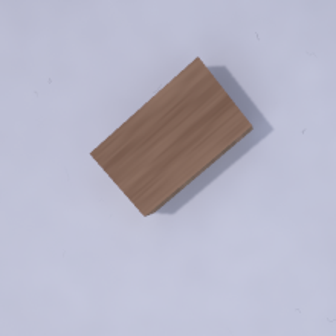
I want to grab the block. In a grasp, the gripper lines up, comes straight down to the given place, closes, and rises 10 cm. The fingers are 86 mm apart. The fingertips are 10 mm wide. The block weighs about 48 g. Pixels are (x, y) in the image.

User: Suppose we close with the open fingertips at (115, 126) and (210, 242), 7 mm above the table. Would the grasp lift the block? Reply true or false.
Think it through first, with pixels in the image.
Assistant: Way in: clear.
The fingers overlap it by 15 mm from their tips.
Width at the pads: 46 mm
Once gripped, the pads press on it about 10° from head-on.
Weight: about 48 g
Center of mass: (174, 141), 22 mm horizontally from the middle of where it's gripped
The pads can hold that.
Answer: true
